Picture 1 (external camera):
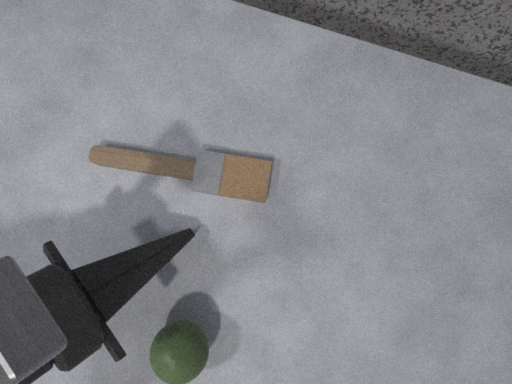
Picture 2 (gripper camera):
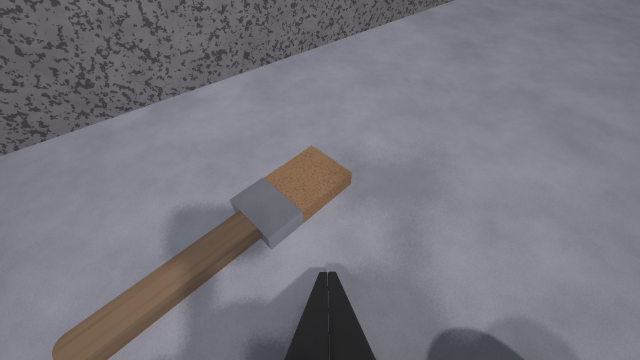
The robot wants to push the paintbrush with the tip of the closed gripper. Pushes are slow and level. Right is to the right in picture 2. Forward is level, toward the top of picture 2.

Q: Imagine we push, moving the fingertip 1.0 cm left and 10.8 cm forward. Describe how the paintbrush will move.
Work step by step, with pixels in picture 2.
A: The push goes from [327, 285] to [311, 144].
In picture 2, it goes mostly up.
The center of mass is at [248, 225].
The push's line passes right of the center of mass.
Pushing up, right of the center of mass, turns it counterclockwise.
Answer: It slides, and turns counterclockwise by about 25° (seen from above).
